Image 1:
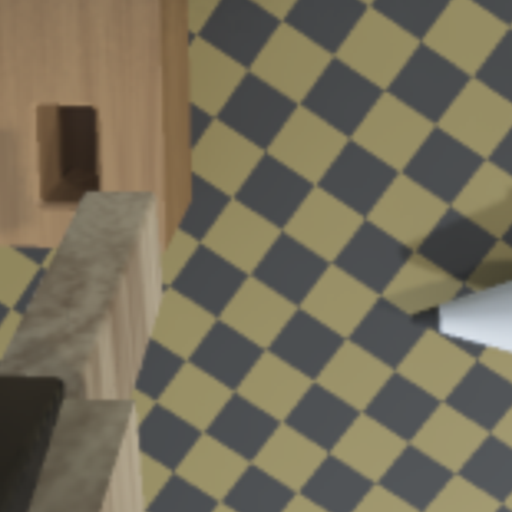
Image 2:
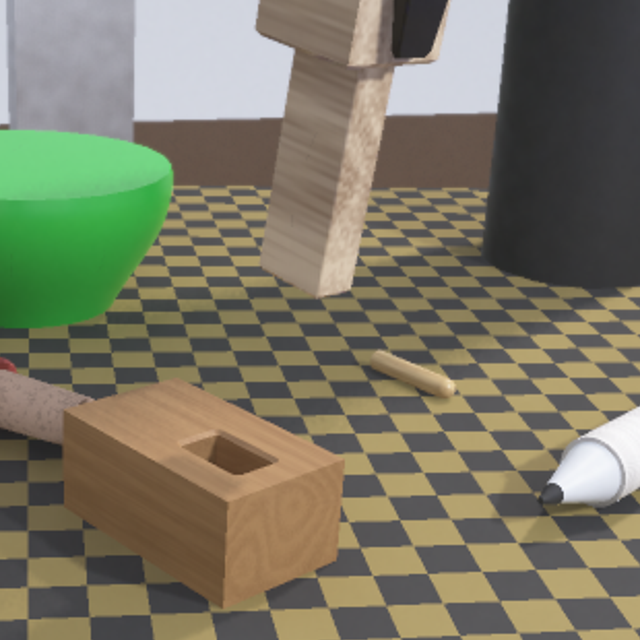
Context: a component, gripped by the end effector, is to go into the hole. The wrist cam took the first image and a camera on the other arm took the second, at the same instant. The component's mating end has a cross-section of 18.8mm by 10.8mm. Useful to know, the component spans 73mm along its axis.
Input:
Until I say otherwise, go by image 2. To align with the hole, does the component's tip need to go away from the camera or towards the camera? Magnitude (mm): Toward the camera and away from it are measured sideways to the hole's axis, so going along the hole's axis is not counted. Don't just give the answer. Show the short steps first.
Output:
Image 2: leading end at (303, 280), hole at (226, 451)
Image 1: leading end at (125, 243), hole at (65, 156)
Let g be the gap along the axis, d the offset away from image 2's camera, and s the offset to the right in image 2
s ≈ 14.7 mm
In image 2 it looks 37.8 mm out along the axis: 0.91 g + 0.42 d - 0.01 s = 37.8
In image 1 it looks 4.2 mm out along the axis: 0.45 g - 0.89 d + 0.05 s = 4.2
Solving: g = 35.3 mm, d = 13.9 mm
Answer: 13.9 mm towards

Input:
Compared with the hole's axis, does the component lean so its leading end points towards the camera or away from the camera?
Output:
Away

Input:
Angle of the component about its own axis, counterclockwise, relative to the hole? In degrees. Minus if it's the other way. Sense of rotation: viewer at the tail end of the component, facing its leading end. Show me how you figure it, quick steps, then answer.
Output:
Across its leading end, its midline runs from (277, 266) to (331, 295)
Matched to the hole, that would run from (277, 266) to (330, 295)
So it's rolled about 1° counterclockwise
Answer: 1
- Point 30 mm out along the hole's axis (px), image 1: (8, 222)
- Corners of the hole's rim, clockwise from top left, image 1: (33, 105), (94, 107), (97, 206), (38, 204)
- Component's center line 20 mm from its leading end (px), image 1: (93, 322)
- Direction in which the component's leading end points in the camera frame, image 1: [0.04, -0.35, 0.94]
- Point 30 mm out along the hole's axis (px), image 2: (232, 322)
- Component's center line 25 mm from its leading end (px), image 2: (323, 171)
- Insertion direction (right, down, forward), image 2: [-0.05, 0.92, 0.40]
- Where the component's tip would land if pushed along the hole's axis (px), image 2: (294, 429)
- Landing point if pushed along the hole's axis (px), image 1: (174, 161)
